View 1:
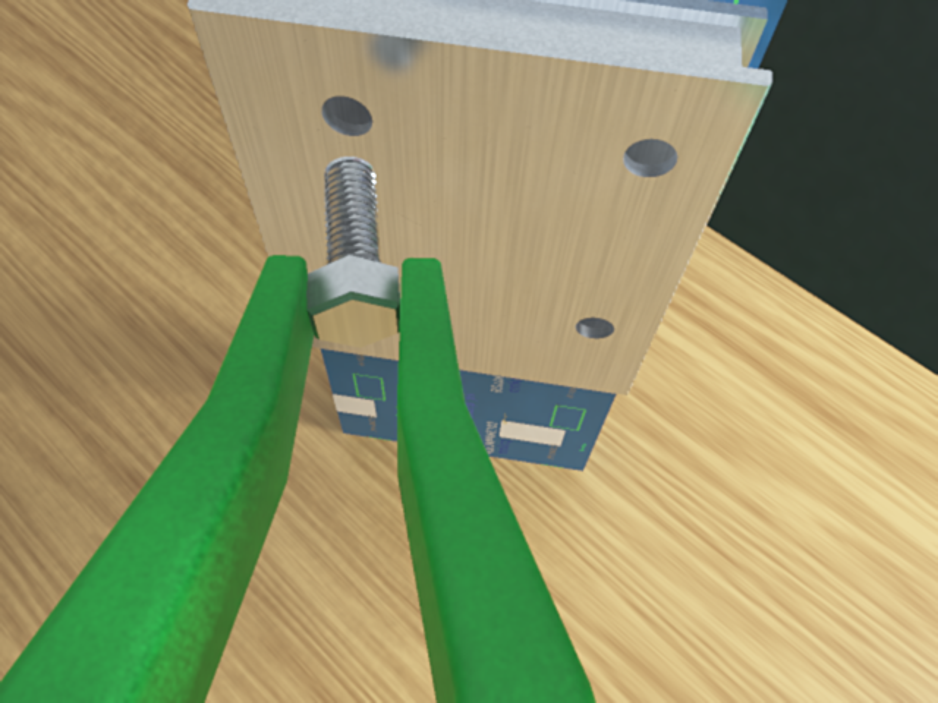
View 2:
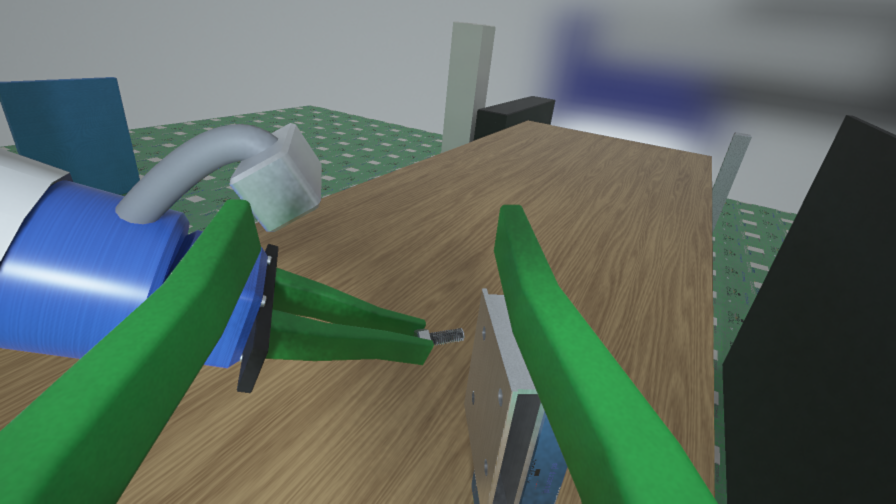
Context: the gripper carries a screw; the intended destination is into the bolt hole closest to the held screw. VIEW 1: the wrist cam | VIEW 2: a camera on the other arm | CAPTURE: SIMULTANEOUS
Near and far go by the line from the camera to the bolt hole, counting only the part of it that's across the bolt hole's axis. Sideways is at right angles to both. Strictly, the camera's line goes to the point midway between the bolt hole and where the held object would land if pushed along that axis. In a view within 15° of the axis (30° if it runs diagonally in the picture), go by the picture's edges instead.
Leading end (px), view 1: (349, 173)
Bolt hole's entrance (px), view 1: (347, 116)
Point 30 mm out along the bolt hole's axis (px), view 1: (298, 257)
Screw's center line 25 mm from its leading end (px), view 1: (355, 307)
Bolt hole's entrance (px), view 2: (484, 333)
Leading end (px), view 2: (461, 334)
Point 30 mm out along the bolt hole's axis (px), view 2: (434, 332)
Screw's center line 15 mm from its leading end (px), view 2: (437, 338)
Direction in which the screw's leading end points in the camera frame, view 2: [0.93, -0.09, 0.35]
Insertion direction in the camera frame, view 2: [0.99, 0.05, 0.12]
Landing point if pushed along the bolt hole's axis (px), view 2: (485, 334)
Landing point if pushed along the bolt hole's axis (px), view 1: (369, 110)
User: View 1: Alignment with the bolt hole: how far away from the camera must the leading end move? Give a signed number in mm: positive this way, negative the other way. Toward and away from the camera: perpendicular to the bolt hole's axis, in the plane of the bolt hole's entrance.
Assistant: +3.3
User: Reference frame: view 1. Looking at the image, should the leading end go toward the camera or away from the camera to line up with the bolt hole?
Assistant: Away
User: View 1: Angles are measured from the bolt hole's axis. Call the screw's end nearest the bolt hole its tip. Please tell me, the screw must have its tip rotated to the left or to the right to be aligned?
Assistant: To the right.
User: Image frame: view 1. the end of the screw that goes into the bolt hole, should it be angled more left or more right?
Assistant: right
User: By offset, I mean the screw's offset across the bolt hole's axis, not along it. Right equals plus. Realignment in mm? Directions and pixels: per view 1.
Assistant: -3.2 mm
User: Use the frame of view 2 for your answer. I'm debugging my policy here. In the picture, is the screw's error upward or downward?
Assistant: Downward
